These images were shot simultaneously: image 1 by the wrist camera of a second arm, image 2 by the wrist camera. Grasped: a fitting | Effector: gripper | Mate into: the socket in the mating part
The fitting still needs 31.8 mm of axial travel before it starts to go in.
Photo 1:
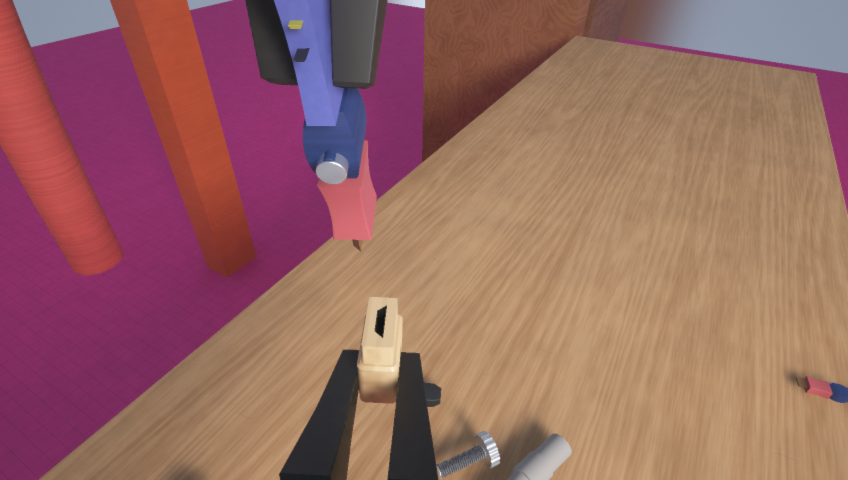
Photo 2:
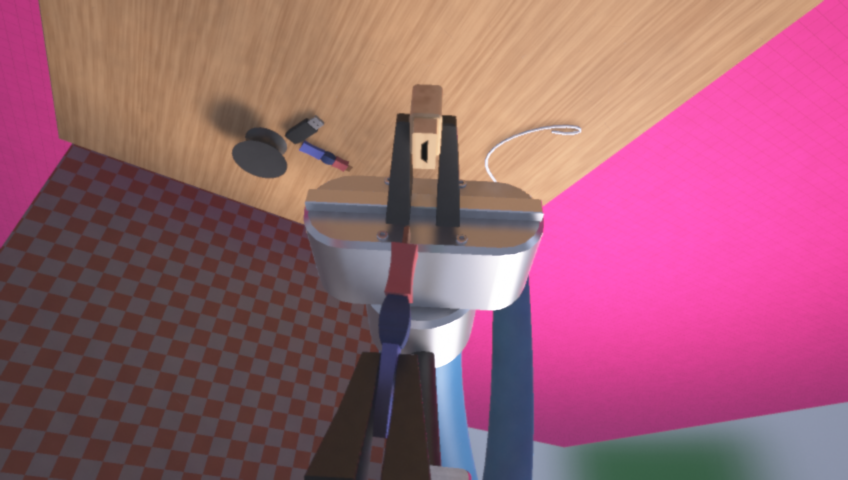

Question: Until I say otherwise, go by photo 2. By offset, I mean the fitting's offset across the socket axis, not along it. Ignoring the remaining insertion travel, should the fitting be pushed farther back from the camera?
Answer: No.
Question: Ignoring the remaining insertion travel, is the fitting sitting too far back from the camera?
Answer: Yes.
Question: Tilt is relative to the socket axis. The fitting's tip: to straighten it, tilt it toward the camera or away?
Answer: Away, by 14°.
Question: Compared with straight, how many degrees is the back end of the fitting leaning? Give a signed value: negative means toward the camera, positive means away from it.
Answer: +14°
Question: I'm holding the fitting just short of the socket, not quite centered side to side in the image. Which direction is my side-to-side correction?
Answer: Rightward.
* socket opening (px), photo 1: (380, 320)
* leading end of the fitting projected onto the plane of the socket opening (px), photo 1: (364, 328)
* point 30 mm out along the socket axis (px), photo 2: (420, 221)
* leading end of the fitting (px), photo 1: (359, 234)
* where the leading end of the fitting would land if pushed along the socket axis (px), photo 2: (413, 157)
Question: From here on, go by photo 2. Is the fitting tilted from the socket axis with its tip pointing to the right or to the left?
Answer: right
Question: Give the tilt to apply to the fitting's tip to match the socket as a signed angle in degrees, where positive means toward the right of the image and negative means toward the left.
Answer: -3°
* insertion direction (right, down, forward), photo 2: [0.05, -0.83, 0.55]
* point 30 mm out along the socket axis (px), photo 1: (378, 233)
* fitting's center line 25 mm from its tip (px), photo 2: (397, 308)
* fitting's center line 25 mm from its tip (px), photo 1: (340, 149)
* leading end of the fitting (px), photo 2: (407, 231)
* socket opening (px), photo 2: (424, 151)
